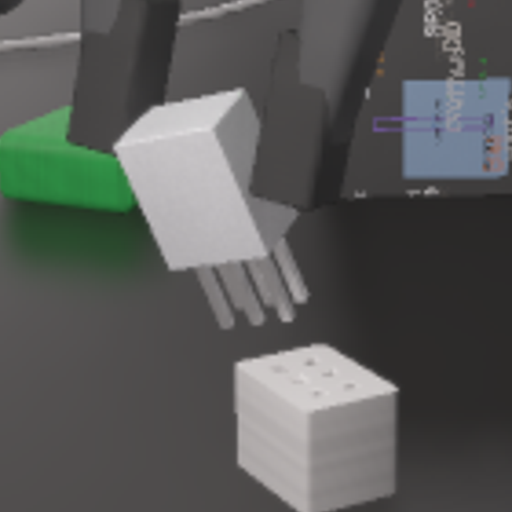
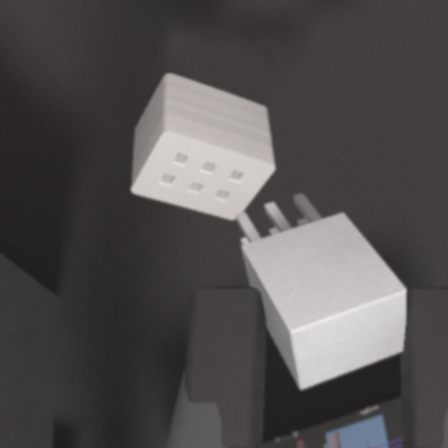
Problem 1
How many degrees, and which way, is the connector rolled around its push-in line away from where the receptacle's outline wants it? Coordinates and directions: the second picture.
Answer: 35° counterclockwise.

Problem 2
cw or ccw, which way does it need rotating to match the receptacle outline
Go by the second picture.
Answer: cw

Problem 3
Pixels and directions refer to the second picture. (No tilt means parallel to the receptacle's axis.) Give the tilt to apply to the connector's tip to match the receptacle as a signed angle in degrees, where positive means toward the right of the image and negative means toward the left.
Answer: +14°

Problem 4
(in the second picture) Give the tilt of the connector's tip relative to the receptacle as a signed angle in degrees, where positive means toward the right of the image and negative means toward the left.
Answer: -14°

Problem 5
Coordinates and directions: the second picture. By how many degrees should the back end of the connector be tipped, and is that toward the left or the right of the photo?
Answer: 14°, toward the left.

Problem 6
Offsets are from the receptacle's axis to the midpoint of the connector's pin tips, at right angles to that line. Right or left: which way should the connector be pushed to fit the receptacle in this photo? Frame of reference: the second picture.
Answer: It should be pushed to the left.

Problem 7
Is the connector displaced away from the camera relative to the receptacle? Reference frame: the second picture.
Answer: Yes

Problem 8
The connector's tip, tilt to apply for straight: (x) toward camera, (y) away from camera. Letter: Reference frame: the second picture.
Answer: x

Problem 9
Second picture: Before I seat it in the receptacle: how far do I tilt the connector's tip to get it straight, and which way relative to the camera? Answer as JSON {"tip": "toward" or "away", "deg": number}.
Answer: {"tip": "toward", "deg": 17}
